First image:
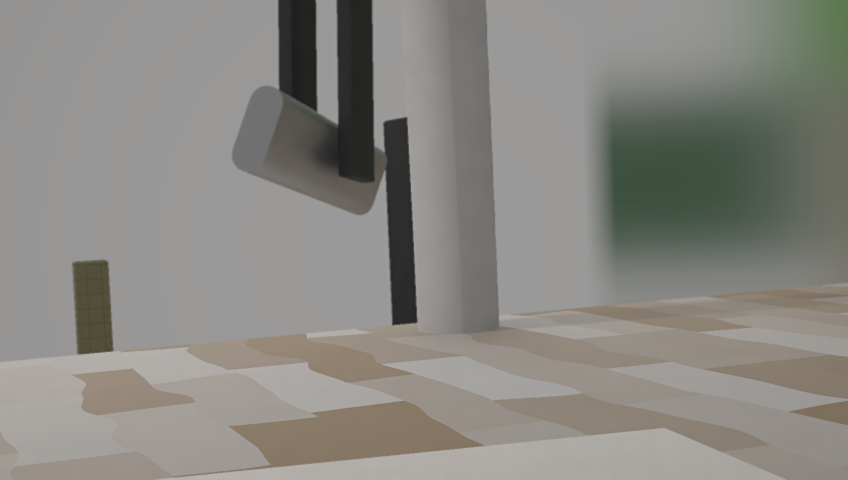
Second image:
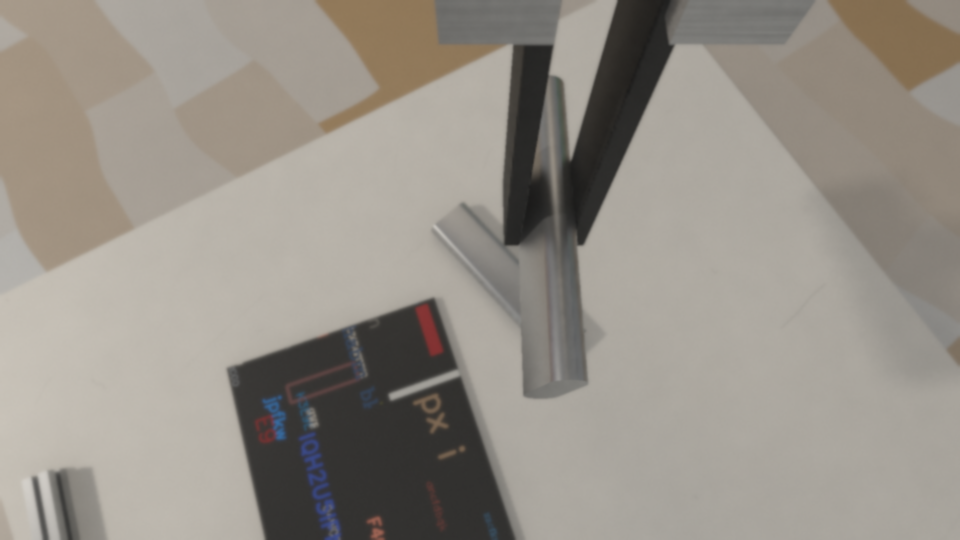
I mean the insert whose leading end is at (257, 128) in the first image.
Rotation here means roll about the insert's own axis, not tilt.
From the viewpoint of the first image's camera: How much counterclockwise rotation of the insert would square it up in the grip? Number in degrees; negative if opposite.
19
